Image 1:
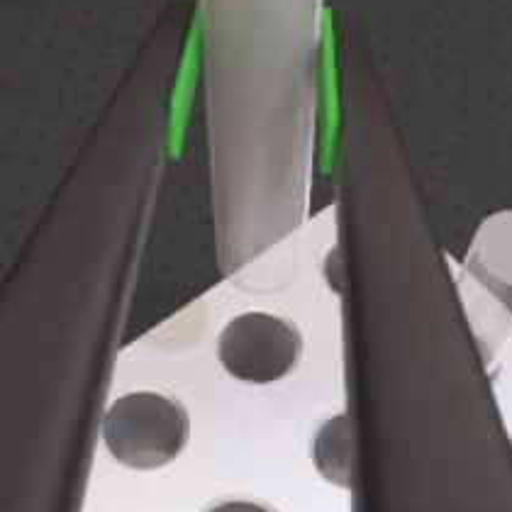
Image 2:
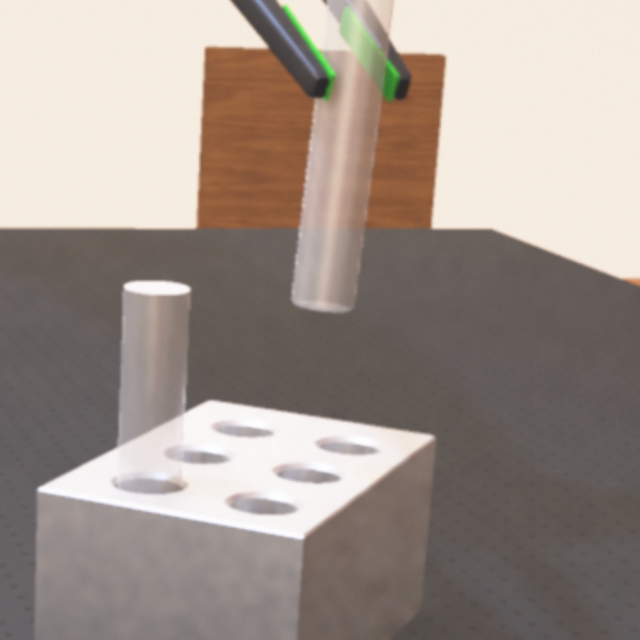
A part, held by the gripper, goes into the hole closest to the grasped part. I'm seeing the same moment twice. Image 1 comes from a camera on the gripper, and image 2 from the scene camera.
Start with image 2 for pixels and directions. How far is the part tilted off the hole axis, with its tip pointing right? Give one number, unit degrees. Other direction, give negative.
-3
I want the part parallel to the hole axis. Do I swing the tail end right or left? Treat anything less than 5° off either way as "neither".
neither
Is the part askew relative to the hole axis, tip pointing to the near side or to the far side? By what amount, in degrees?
Near side, 2°
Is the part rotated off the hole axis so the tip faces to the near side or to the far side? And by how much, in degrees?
Near side, 2°
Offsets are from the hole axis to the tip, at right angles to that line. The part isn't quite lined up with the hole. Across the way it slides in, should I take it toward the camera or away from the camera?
toward
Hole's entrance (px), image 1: (257, 344)
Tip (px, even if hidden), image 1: (261, 257)
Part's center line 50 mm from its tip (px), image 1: (260, 71)
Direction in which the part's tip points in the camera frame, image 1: [-0.02, 0.70, 0.72]
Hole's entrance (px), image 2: (309, 472)
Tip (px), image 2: (322, 306)
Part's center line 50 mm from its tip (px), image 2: (348, 97)
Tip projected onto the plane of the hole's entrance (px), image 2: (311, 469)
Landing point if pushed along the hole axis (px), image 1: (248, 354)
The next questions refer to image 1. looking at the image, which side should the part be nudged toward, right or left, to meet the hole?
right
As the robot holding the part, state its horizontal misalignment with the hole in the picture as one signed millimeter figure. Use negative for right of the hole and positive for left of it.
+1.5 mm
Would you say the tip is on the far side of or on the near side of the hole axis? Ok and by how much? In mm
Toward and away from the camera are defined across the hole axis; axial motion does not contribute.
Near side, 2.7 mm
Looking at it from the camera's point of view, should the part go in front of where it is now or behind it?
behind
